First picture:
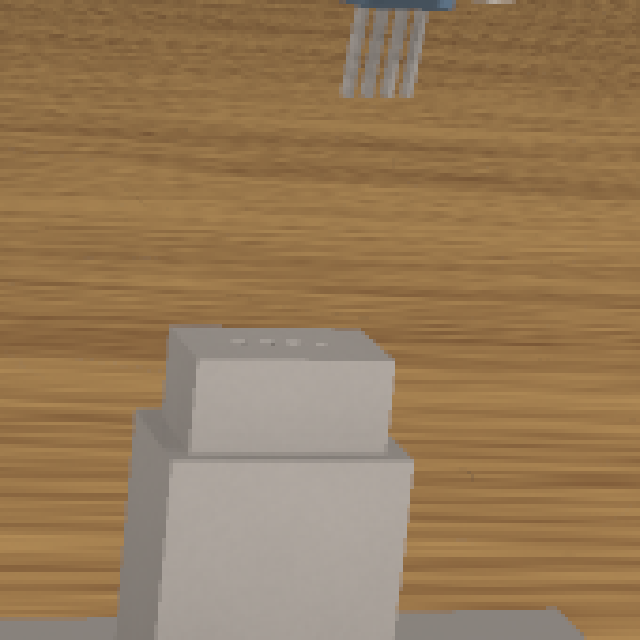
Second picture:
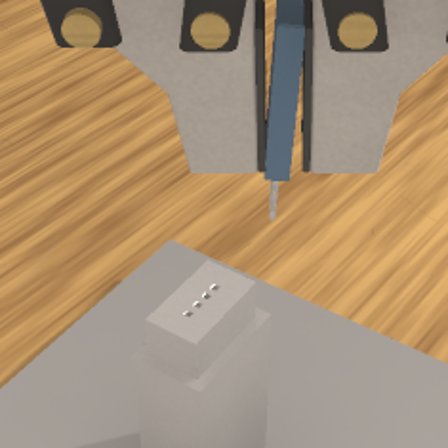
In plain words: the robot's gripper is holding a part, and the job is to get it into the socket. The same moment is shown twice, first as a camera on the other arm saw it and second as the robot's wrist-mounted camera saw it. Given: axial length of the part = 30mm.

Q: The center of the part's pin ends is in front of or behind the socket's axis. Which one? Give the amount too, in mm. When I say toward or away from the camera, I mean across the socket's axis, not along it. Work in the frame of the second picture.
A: In front, 5 mm
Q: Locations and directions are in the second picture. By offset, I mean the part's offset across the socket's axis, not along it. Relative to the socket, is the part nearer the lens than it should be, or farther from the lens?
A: Nearer
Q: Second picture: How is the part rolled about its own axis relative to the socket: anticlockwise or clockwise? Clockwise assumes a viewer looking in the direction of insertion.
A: Anticlockwise
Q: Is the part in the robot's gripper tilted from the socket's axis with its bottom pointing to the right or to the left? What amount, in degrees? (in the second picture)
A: Left, 3.0 degrees
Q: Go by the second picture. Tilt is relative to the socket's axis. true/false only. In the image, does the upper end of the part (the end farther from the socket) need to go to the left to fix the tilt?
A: true
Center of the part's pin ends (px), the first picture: (376, 96)
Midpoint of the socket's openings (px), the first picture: (281, 343)
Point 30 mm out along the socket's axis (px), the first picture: (315, 3)
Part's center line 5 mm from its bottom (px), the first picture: (387, 35)
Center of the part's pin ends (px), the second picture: (272, 203)
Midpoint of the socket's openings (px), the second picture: (202, 300)
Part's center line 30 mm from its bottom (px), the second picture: (291, 9)
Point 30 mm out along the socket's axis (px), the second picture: (197, 152)
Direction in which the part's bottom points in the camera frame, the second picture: [-0.09, 0.78, 0.61]
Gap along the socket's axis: 24 mm
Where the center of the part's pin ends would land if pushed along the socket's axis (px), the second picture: (268, 320)
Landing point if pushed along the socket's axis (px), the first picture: (345, 383)
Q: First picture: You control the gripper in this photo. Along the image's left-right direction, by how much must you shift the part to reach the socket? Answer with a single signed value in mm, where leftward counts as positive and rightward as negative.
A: +6 mm
